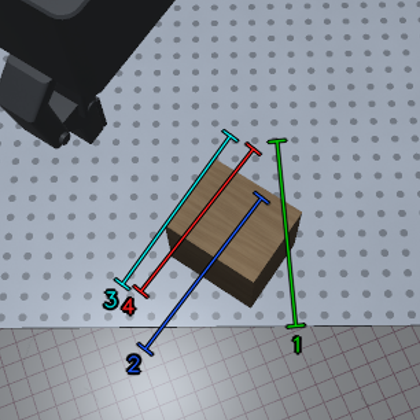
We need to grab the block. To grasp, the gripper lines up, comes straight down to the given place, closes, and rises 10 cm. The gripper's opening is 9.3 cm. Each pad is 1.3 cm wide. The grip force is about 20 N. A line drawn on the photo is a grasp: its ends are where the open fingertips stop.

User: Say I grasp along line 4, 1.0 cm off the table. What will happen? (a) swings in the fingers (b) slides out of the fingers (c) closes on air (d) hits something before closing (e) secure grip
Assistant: e
